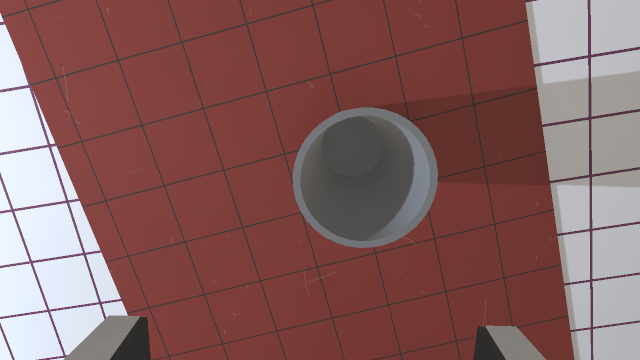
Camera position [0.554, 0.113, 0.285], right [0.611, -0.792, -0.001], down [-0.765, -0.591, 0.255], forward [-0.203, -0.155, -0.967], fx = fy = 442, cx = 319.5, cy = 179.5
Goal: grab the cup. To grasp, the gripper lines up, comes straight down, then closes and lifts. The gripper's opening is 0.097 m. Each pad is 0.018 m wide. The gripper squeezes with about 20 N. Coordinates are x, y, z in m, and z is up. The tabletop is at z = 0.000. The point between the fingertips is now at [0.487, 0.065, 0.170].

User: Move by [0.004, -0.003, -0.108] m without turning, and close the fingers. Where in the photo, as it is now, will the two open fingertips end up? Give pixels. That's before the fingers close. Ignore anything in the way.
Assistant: [233, 217] and [414, 223]

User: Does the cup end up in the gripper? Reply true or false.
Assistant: false

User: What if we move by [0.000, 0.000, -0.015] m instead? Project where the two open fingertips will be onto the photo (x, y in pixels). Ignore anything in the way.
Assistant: [167, 315] and [458, 323]

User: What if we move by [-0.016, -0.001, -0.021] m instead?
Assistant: [150, 341] and [424, 348]

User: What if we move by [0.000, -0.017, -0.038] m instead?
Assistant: [223, 307] and [473, 314]

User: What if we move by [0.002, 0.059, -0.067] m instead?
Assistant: [94, 169] and [322, 176]

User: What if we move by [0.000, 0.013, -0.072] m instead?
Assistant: [185, 231] and [400, 237]

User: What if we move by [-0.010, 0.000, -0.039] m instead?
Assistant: [174, 299] and [423, 306]
